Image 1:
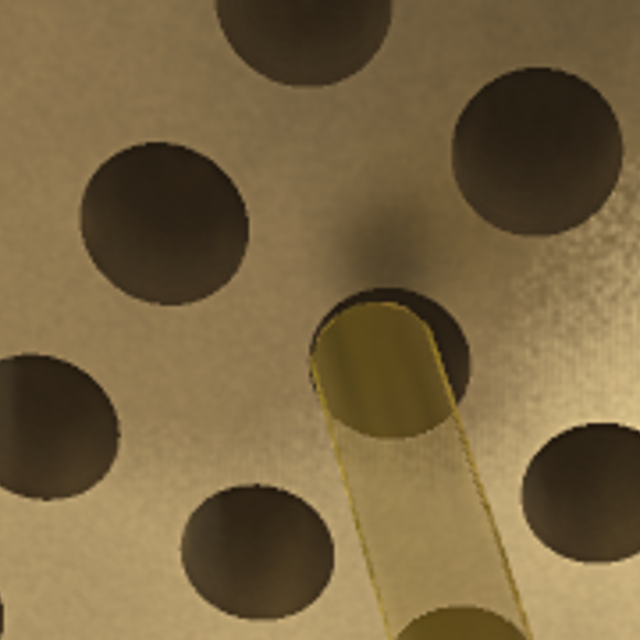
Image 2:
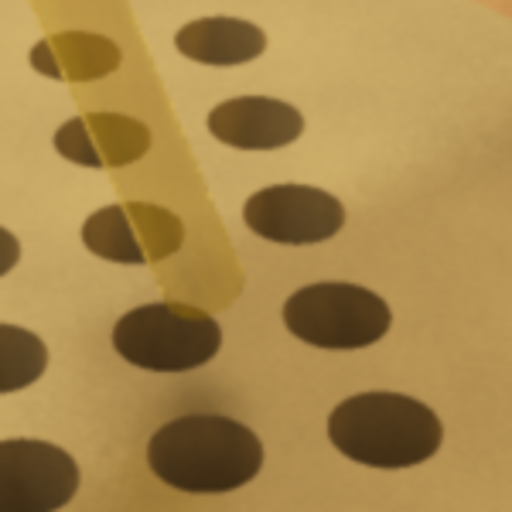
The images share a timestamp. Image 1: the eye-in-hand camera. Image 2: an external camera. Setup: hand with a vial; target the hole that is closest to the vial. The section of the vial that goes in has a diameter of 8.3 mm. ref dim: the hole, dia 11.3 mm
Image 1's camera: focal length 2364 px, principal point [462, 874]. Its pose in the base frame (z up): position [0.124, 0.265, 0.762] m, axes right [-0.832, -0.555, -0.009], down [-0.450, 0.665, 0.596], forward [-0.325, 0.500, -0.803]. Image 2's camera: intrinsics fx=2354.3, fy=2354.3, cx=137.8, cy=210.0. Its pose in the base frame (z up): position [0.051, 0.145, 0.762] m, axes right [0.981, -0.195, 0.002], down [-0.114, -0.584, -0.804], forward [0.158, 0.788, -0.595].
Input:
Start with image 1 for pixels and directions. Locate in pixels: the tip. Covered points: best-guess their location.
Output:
[370, 347]

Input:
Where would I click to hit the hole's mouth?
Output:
[389, 364]

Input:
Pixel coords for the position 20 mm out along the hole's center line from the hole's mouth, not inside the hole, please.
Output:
[378, 500]

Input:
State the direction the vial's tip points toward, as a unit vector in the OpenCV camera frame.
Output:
[-0.22, -0.77, 0.60]

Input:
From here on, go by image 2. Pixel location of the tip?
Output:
[207, 294]

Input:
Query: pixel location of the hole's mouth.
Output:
[167, 336]

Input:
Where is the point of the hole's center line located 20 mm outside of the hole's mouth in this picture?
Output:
[169, 177]

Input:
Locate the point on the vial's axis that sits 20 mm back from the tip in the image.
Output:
[138, 136]

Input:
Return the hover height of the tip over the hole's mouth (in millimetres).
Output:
7.6

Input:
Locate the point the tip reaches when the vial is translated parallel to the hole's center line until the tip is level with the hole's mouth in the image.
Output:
[206, 353]

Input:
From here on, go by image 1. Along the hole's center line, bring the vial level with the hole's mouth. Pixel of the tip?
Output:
[375, 301]

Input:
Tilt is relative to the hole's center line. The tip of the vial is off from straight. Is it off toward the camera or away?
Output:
toward

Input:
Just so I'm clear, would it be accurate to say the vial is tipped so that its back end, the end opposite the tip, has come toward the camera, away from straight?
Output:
No

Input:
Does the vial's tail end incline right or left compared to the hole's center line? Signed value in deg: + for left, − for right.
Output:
-14.7

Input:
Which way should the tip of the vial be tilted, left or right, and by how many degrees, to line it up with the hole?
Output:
Right, 14.7 degrees

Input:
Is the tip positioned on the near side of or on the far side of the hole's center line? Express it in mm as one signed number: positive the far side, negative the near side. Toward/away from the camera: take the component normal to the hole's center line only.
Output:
-4.5

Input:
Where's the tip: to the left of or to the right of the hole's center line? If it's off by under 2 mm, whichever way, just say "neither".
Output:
neither

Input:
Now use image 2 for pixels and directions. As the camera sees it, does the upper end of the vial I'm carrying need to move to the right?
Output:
Yes

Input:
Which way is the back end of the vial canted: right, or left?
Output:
It's canted left.
